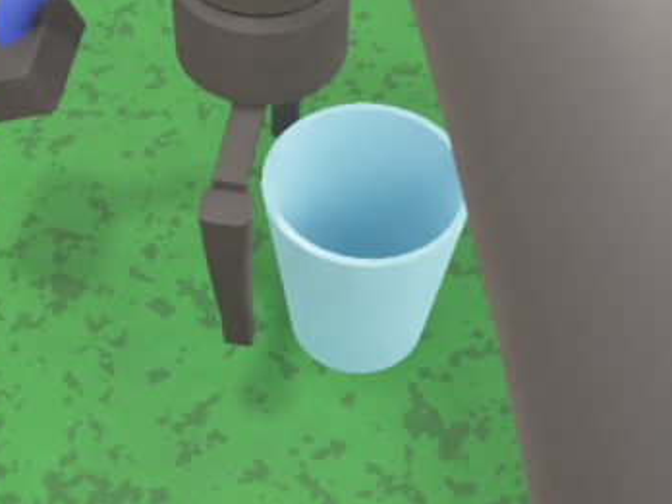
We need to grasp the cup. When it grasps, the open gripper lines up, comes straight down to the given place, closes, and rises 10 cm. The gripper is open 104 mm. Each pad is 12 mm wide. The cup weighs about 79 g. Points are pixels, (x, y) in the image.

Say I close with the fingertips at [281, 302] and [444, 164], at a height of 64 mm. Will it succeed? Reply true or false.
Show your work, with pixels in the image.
Way in: clear.
The fingers overlap it by 34 mm from their tips.
Width at the pads: 80 mm
Once gripped, the pads press on it about 10° from head-on.
Weight: about 79 g
Center of mass: [361, 257], 2 mm horizontally from the middle of where it's gripped
The pads can hold that.
Answer: true
